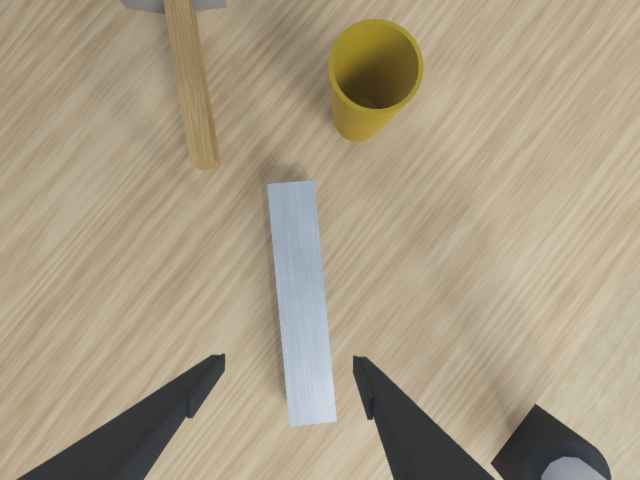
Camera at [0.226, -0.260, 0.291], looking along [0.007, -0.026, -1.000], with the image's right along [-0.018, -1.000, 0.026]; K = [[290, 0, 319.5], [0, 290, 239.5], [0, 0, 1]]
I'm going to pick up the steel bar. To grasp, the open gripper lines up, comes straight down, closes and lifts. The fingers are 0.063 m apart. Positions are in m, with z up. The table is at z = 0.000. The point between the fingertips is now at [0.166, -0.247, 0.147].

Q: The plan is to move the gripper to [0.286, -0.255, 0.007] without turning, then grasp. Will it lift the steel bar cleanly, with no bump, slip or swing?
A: No
